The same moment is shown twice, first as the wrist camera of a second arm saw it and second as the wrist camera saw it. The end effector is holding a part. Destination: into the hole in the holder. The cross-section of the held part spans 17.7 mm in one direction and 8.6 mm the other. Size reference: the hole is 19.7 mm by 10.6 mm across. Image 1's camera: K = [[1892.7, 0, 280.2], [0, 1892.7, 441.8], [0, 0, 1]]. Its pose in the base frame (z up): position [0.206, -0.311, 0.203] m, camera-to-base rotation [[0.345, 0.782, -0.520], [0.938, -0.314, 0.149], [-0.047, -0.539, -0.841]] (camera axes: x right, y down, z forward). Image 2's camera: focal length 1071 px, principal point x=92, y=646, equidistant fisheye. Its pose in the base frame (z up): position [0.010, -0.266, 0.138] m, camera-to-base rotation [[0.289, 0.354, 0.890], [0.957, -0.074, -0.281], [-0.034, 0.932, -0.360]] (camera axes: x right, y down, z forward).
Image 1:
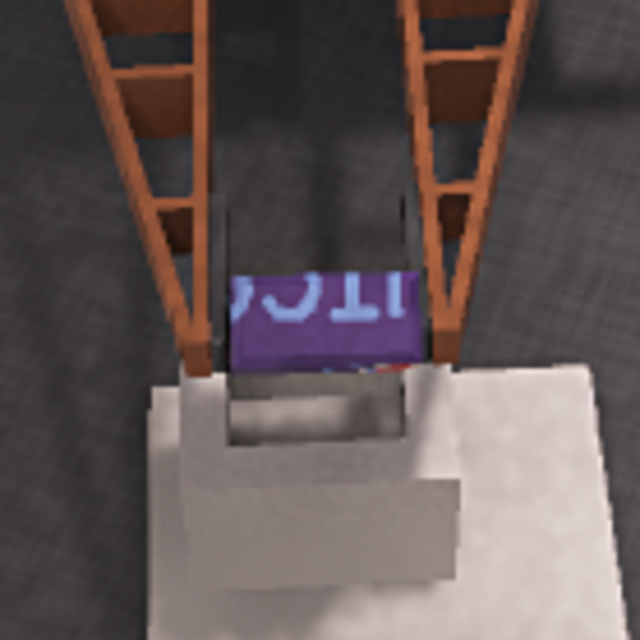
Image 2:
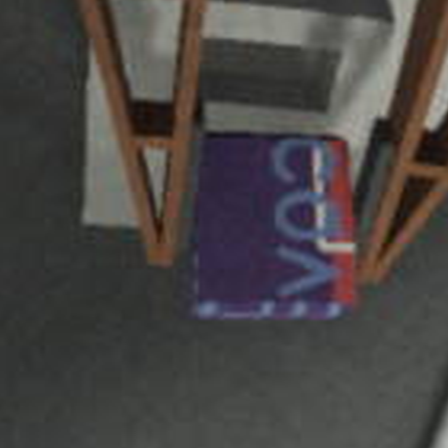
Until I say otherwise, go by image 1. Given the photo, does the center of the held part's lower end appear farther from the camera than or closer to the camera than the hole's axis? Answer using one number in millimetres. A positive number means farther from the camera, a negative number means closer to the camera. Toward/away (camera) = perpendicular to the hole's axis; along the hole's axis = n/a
0
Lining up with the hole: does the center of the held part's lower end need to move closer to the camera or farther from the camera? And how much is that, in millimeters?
0 mm
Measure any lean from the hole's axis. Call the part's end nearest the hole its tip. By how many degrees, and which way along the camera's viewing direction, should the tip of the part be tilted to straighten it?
33° toward the camera
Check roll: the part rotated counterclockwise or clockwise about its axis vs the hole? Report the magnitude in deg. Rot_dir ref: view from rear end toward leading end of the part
0 degrees
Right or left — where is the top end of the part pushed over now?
It is pushed over to the right.
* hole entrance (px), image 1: x=315, y=402
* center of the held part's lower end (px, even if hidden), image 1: x=312, y=332
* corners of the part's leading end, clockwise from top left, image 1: x=236, y=302, x=386, y=299, x=387, y=362, x=238, y=366
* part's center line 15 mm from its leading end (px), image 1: x=323, y=323
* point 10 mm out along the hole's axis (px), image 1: x=312, y=349
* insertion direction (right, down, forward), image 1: [0.05, 0.54, 0.84]
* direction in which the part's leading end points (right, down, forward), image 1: [-0.05, 0.00, 1.00]
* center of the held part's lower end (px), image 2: x=264, y=139
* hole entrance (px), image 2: x=257, y=74
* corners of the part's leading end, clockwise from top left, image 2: x=200, y=131, x=337, y=135, x=323, y=149, x=193, y=145
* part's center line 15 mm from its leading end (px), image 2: x=270, y=264
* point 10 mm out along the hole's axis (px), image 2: x=262, y=125
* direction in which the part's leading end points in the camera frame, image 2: [-0.03, -0.98, -0.20]
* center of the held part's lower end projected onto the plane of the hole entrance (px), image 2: x=257, y=73
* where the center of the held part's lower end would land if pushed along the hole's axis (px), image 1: x=316, y=400
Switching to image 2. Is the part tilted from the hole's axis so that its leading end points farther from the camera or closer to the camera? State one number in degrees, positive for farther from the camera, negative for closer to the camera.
-33
